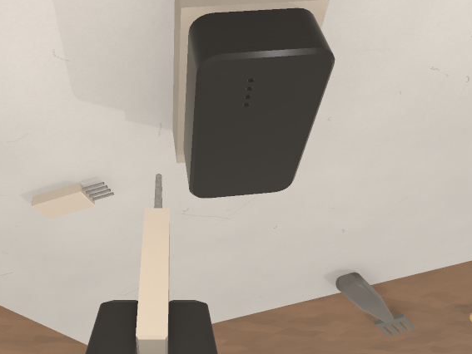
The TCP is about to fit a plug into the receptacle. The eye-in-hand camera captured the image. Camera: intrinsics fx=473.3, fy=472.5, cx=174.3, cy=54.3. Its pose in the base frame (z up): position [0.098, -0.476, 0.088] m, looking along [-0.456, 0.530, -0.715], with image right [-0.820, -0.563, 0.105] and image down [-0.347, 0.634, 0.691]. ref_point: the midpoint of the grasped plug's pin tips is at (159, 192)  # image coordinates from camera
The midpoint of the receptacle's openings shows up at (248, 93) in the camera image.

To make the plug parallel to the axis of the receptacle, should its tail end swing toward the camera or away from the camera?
Away
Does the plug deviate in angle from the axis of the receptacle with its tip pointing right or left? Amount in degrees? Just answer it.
Right, 4 degrees
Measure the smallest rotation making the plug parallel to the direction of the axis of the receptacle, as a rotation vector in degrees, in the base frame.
[-8, -12, 0]
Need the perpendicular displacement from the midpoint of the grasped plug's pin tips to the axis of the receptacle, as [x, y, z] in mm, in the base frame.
[-18.9, -8.5, 0.0]
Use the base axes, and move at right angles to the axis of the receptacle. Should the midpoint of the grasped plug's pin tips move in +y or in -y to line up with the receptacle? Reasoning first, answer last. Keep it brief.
Move right ≈ 19.5 mm, along [-0.72, -0.69, 0.00]
Move away from the camera ≈ 7.0 mm, along [-0.69, 0.72, 0.00]
y: 19.5 × -0.69 + 7.0 × 0.72 = -8.4 mm
Answer: -y
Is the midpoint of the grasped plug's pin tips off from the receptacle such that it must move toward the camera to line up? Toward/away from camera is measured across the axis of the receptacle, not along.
No
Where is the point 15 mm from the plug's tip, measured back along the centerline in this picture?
(156, 276)
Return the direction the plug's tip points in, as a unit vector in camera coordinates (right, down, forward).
[0.00, -0.51, 0.86]
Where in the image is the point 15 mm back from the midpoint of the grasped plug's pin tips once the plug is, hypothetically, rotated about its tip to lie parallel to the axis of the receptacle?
(167, 288)
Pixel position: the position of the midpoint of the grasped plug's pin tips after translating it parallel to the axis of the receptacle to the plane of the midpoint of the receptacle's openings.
(149, 89)
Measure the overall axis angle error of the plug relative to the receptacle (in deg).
15 degrees
